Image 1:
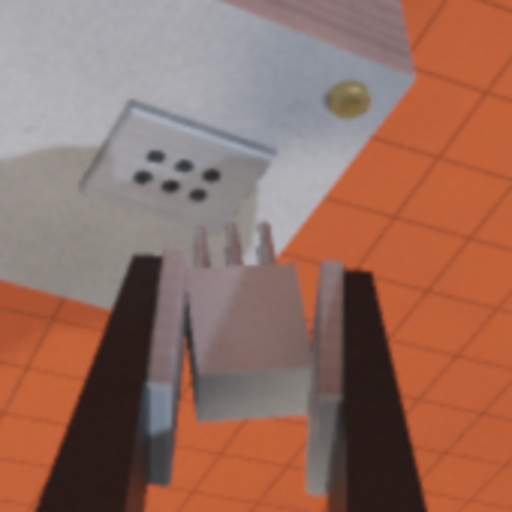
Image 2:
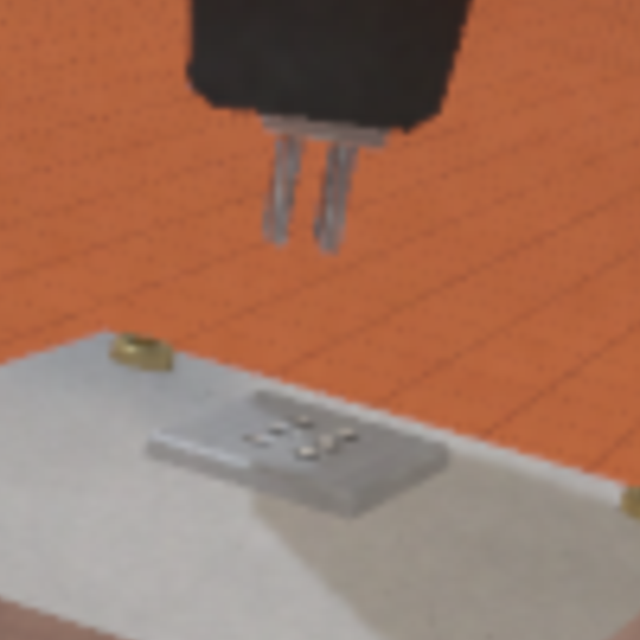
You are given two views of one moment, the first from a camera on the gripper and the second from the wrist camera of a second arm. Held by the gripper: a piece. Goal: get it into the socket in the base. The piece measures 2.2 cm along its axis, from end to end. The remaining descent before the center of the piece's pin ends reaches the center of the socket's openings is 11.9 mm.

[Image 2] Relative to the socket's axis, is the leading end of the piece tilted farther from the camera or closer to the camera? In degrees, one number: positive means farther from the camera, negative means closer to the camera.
-3

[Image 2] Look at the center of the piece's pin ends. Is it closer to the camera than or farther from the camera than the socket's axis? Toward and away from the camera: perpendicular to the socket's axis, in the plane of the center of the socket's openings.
Farther

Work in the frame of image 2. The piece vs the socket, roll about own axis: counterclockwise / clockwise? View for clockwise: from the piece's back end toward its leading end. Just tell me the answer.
Counterclockwise

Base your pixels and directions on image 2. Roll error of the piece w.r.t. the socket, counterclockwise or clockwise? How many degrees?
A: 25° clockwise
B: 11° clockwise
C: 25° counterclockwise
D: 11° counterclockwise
C

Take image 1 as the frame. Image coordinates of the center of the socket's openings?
[177, 177]

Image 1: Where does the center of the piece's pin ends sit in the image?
[230, 238]

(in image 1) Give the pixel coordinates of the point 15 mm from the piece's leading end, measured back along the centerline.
[247, 345]

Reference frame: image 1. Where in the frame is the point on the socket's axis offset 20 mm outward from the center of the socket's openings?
[183, 312]

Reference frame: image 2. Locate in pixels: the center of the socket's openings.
[305, 437]

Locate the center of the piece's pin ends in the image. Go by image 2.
[299, 239]

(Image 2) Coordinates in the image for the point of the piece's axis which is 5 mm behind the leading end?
[312, 165]

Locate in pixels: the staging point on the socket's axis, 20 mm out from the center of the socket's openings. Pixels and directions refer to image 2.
[366, 142]

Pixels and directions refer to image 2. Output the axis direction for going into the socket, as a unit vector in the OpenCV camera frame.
[-0.21, 0.93, 0.30]

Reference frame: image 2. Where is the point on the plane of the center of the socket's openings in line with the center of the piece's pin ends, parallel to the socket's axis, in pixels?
[265, 409]

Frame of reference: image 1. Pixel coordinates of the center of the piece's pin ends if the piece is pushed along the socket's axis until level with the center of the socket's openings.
[225, 161]

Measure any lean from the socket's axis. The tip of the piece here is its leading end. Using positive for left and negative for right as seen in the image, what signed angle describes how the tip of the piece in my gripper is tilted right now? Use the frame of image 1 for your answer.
3°

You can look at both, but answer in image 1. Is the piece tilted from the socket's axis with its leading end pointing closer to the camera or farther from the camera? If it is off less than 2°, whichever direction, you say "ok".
ok
